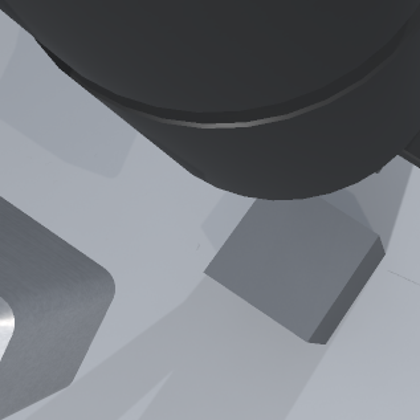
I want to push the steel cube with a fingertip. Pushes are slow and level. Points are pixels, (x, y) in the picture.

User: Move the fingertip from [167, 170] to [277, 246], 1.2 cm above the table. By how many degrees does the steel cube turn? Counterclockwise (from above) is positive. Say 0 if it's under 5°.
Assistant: 0

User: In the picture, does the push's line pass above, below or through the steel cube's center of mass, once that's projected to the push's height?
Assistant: Through it

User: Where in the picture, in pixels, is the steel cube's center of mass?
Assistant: [302, 262]

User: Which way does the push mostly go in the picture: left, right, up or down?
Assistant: right
